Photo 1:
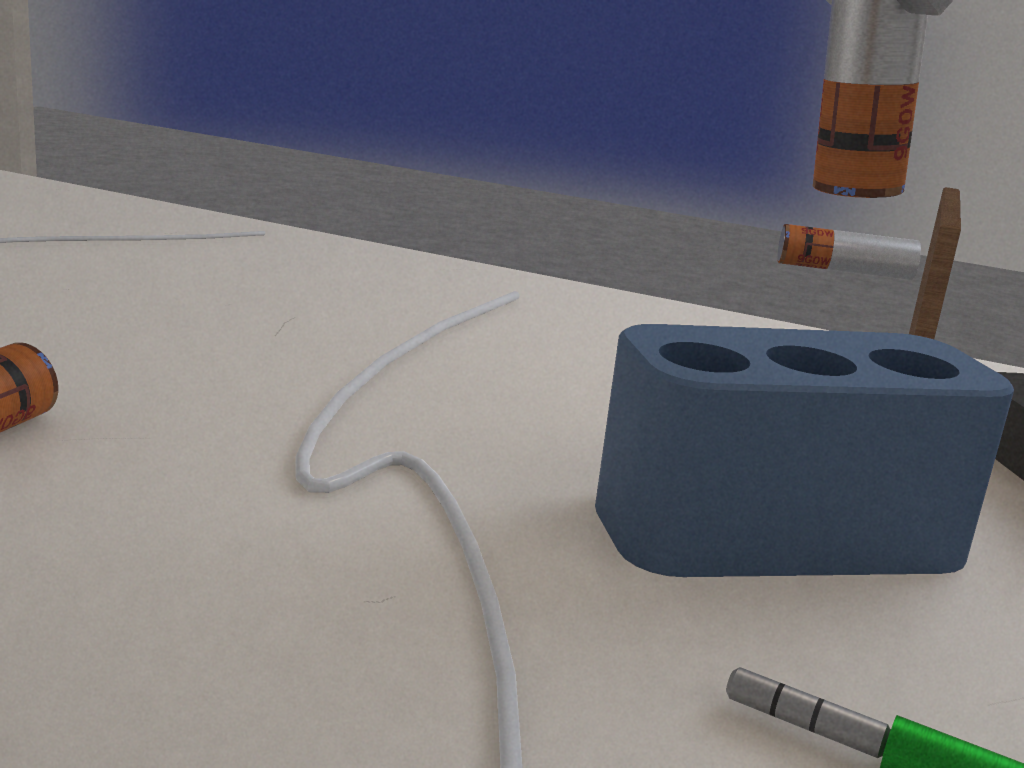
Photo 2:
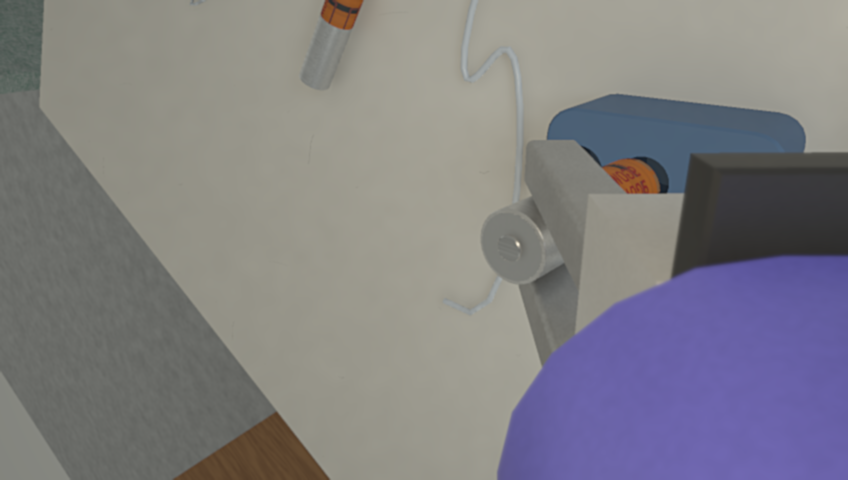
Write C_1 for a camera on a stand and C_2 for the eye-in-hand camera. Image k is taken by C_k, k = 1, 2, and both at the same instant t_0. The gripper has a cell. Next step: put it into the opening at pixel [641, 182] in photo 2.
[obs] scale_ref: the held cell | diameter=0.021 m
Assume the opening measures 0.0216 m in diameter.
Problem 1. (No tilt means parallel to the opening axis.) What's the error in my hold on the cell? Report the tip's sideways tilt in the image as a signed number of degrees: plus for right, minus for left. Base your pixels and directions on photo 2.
5.6°
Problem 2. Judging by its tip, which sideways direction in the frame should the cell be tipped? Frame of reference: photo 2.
Left
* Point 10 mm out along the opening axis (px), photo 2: (632, 188)
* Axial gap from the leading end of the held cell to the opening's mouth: 40.1 mm
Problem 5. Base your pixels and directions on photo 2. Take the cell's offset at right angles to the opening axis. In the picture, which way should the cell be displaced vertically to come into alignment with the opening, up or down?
Down
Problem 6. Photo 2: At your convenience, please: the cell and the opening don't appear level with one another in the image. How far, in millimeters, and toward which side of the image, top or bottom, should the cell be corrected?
Toward the bottom, 9.4 mm
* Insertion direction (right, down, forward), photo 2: [0.60, -0.30, 0.74]
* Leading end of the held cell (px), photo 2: (629, 188)
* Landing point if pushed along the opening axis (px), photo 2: (666, 163)
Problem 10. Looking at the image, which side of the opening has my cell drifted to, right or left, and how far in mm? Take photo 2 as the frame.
Right, 8.3 mm
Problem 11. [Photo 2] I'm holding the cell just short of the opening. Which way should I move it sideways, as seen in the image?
Left.
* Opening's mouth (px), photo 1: (811, 360)
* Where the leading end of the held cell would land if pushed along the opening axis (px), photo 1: (824, 348)
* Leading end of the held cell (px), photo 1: (857, 189)
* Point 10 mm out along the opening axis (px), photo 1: (819, 320)
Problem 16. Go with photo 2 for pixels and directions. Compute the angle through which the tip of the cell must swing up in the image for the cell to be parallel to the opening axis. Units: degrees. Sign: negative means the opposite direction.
0.0
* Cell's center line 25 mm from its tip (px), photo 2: (594, 206)
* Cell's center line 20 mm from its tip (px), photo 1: (867, 103)
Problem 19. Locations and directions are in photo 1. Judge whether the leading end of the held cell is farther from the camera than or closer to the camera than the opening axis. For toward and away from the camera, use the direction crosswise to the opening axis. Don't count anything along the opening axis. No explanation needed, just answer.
Farther
